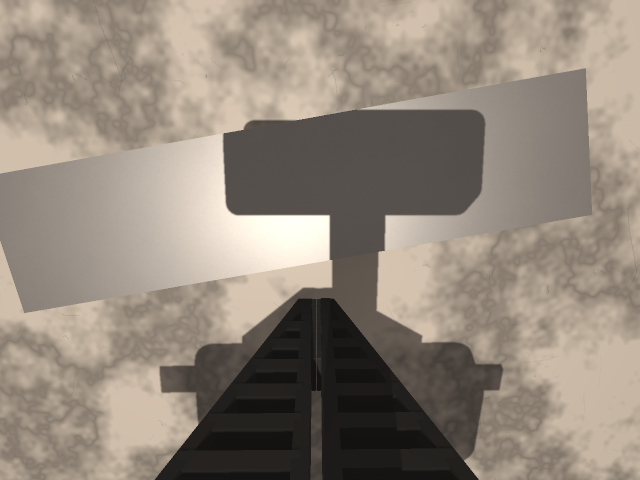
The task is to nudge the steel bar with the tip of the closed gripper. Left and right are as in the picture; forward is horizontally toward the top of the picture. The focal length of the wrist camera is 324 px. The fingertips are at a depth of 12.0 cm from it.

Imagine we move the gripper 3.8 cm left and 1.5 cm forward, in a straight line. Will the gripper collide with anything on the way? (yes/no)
yes

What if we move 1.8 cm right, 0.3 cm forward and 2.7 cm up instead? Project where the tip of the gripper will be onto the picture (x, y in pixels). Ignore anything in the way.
(379, 338)

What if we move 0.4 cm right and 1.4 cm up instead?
(327, 329)
